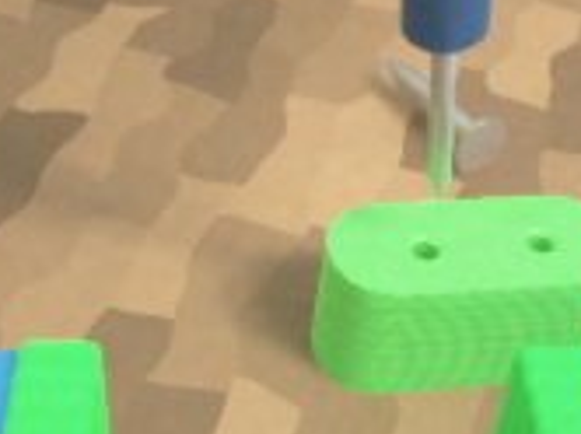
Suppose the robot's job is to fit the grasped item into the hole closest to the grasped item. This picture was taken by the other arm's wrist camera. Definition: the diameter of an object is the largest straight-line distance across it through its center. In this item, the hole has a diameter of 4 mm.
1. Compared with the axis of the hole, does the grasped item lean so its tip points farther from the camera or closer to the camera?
farther

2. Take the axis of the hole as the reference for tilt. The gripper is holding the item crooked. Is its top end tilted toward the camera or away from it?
toward

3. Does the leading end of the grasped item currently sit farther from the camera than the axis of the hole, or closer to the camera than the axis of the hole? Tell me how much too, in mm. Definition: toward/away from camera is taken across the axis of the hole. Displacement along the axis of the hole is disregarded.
0.3 mm farther
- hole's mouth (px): (425,247)
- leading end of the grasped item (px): (438,197)
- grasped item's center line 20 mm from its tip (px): (442,88)
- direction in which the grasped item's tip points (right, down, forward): [0.12, 0.59, 0.80]
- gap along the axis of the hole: 9.2 mm
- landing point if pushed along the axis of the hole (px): (426,246)
